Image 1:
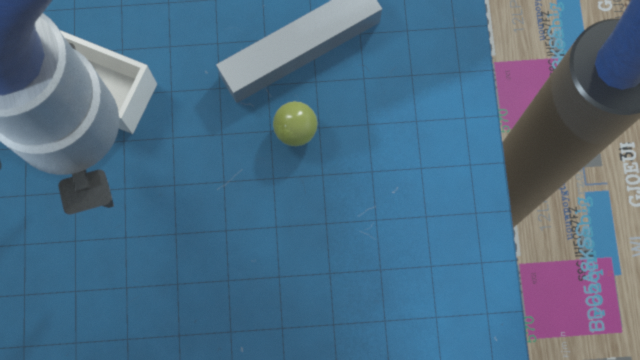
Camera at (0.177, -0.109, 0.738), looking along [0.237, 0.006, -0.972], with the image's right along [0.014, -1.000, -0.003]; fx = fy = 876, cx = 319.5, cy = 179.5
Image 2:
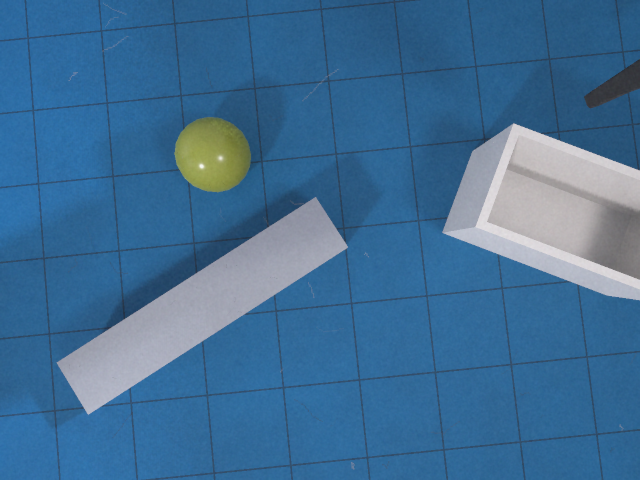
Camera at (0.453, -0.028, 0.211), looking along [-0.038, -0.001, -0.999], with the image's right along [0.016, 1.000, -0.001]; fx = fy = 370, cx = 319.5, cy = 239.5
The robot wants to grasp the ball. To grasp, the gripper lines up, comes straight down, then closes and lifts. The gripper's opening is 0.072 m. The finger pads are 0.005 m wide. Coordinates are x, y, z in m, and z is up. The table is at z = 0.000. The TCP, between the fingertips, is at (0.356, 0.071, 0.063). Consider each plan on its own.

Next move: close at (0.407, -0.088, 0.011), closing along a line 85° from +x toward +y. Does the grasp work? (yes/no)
yes

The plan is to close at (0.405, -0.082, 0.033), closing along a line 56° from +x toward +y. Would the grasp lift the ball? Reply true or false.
false

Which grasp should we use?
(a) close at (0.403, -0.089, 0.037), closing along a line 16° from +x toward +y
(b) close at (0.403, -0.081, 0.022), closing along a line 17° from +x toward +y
(b)

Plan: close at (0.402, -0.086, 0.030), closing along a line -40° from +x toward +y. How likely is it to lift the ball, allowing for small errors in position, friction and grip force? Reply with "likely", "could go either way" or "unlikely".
could go either way

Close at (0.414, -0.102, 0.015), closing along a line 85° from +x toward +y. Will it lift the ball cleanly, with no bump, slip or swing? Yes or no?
No

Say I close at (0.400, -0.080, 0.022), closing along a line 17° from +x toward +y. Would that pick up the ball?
Yes.
